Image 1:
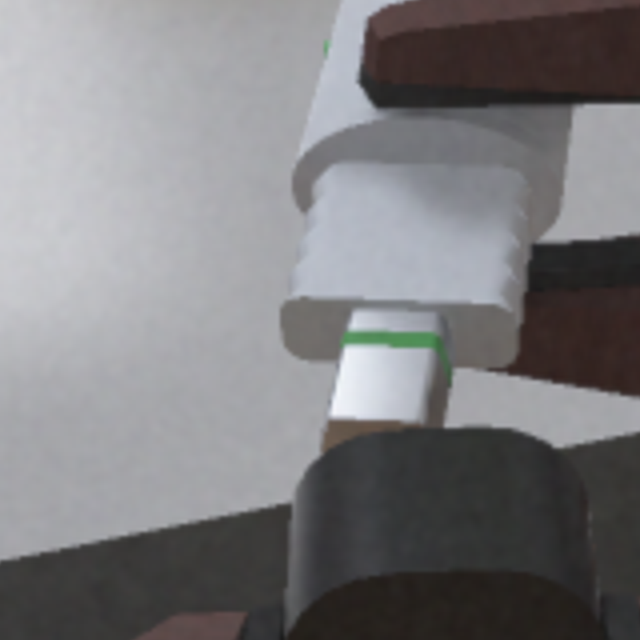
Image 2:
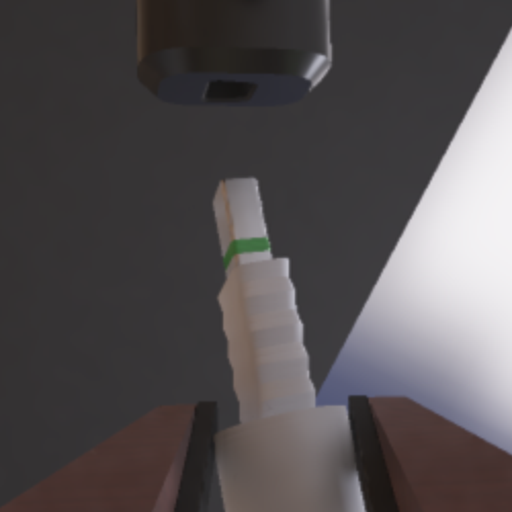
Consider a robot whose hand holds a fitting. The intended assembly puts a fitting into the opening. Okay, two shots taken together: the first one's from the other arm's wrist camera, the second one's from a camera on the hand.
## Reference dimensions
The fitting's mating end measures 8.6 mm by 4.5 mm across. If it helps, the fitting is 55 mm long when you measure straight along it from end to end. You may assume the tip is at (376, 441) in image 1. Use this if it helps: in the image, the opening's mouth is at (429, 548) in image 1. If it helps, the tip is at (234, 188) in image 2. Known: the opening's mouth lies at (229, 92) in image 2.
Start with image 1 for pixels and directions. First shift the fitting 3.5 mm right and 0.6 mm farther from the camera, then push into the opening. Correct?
Not yet. Tilt the fitting's back end 8 degrees left and 8 degrees farther from the camera, pivoting on its tip. Then make that move, and guide it straight in.
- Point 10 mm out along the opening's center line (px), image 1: (426, 457)
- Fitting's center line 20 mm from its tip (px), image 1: (412, 260)
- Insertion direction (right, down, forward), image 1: [0.05, 0.55, -0.83]
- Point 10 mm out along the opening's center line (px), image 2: (231, 174)
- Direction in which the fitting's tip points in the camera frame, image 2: [-0.21, -0.94, 0.27]
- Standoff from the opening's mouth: 11.1 mm
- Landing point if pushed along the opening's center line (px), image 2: (231, 99)
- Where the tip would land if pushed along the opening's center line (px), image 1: (376, 542)
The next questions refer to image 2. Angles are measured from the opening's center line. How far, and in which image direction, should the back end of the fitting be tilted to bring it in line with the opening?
9° to the left
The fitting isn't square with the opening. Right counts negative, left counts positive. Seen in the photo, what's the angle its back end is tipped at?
-9°
